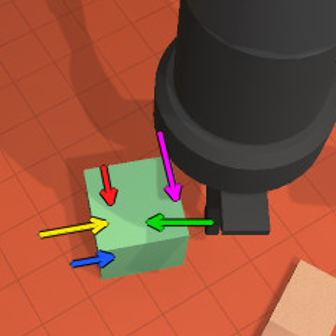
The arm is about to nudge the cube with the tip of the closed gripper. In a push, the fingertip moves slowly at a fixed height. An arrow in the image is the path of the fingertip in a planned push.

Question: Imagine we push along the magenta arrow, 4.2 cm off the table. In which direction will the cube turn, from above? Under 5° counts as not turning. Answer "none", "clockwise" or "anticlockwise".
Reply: clockwise
